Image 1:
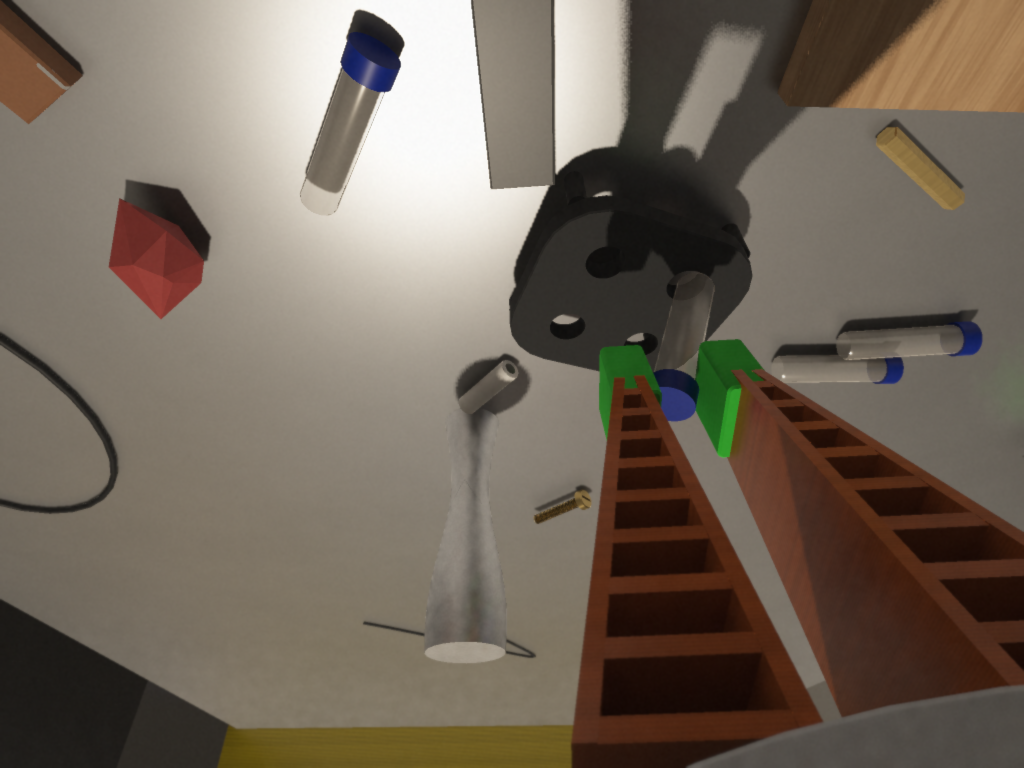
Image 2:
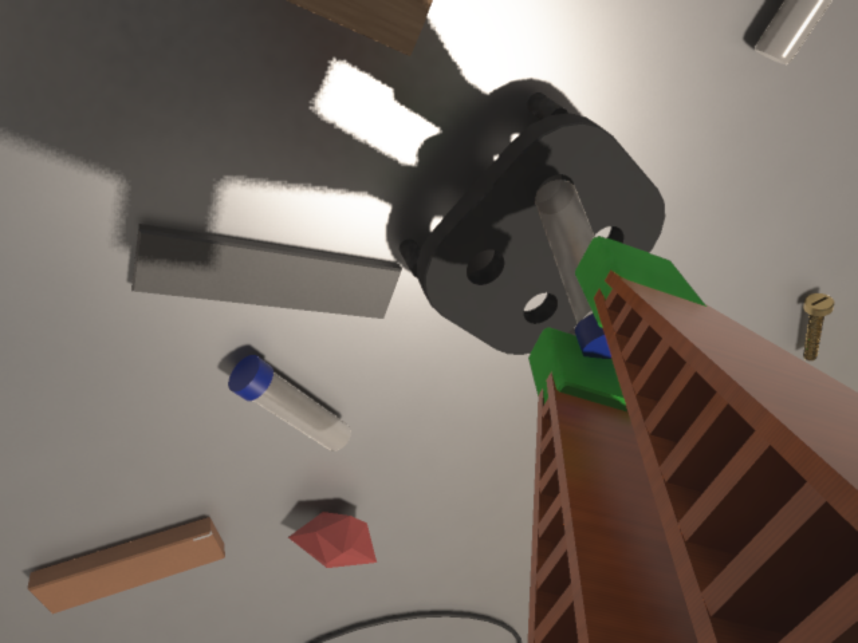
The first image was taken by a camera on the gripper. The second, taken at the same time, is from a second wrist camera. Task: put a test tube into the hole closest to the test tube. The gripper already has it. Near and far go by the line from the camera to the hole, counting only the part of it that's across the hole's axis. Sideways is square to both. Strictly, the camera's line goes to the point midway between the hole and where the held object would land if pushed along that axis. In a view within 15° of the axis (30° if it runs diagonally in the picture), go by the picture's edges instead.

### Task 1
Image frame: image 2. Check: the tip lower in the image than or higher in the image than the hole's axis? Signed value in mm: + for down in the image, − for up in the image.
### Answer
-0.1

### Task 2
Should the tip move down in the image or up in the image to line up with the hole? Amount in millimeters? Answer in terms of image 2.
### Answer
0.1 mm down

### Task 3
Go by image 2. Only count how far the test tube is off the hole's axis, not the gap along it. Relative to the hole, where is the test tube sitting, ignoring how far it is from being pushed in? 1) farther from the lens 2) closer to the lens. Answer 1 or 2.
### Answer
2

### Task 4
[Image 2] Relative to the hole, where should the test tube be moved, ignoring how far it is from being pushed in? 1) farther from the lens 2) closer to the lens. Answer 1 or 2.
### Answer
1
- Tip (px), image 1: (696, 285)
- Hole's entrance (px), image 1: (685, 285)
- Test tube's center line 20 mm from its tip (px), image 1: (683, 338)
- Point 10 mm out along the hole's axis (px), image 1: (694, 311)
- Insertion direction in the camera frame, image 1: [-0.02, -0.77, 0.64]
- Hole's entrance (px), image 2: (554, 194)
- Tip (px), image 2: (554, 193)
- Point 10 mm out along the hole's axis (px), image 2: (575, 213)
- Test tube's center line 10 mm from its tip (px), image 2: (566, 226)
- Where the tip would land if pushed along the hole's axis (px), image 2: (547, 187)
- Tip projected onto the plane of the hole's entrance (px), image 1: (692, 277)
